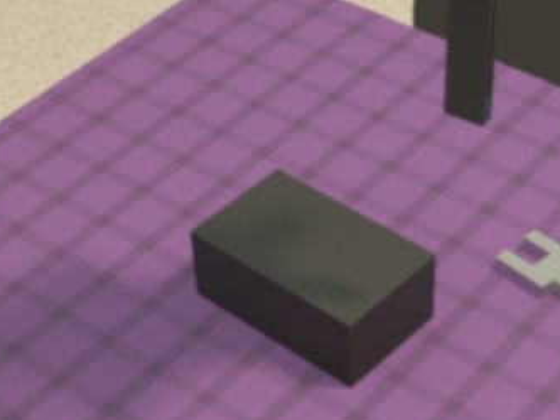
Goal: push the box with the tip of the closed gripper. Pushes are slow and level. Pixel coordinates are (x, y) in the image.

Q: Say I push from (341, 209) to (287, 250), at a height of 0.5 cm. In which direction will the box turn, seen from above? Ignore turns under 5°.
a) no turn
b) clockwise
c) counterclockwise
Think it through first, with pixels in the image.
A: In the image, it goes mostly left.
The center of mass is at (313, 274). Projected to the push's height, it's at (313, 298).
The push's line passes above the center of mass.
Pushing left, above the center of mass, turns it counterclockwise.
Answer: c
